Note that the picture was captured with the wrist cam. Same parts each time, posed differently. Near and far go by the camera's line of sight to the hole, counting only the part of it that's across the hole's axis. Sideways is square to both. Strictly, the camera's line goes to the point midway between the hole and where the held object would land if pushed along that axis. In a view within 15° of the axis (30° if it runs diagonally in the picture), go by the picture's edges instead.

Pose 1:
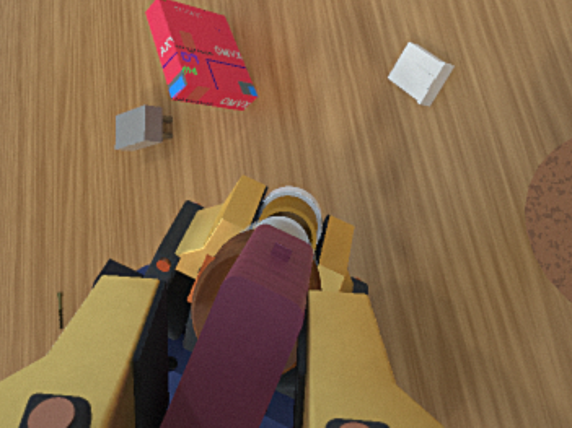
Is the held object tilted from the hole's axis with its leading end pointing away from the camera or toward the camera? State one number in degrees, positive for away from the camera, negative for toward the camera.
2
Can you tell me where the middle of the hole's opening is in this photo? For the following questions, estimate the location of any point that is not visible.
(284, 239)

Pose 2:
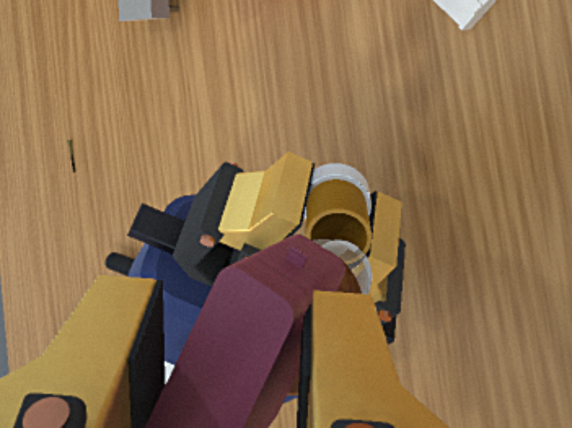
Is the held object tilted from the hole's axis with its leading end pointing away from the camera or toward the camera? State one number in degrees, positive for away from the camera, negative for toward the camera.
28
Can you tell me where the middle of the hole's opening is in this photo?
(338, 237)

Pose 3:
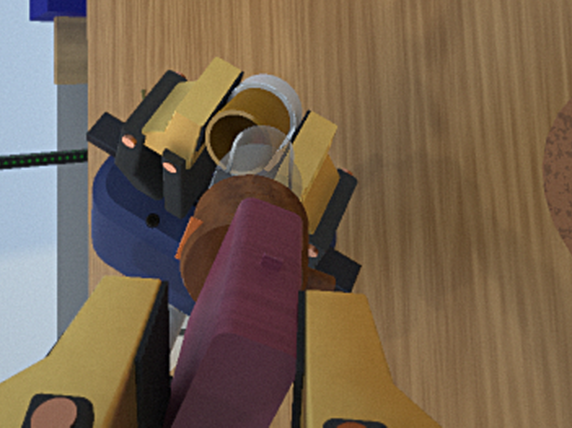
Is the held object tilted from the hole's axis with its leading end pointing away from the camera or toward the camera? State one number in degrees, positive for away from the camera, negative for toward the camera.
8
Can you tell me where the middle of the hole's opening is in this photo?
(238, 143)

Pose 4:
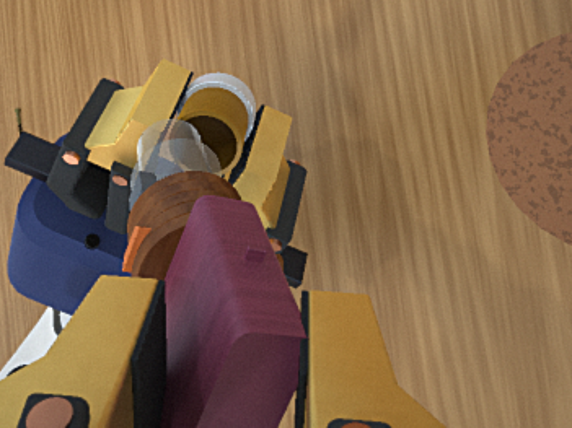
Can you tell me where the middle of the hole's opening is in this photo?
(205, 145)

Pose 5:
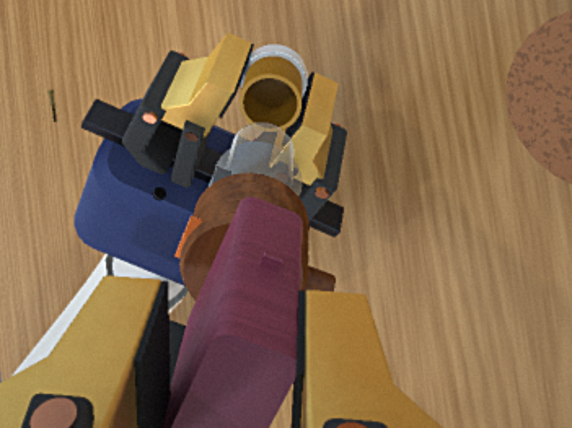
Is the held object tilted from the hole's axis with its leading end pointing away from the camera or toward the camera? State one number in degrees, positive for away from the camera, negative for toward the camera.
0
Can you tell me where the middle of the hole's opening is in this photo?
(270, 103)
